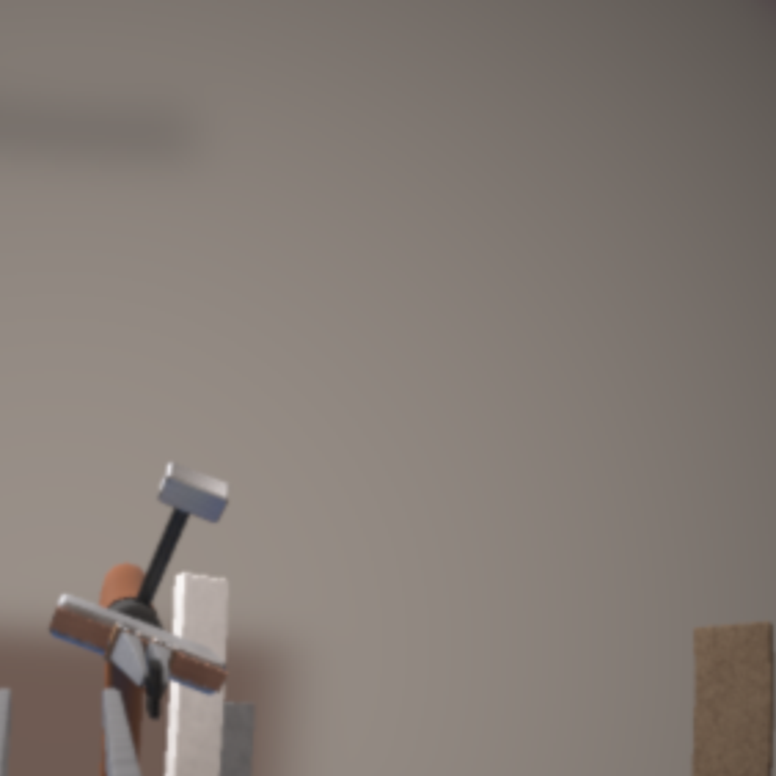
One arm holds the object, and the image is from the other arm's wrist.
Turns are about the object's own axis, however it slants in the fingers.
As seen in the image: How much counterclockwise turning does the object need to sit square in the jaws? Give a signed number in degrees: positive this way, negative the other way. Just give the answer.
-17

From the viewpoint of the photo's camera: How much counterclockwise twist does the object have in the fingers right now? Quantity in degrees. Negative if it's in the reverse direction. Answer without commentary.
17

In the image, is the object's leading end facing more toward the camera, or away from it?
Toward

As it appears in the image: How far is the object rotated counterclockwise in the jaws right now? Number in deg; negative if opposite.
17
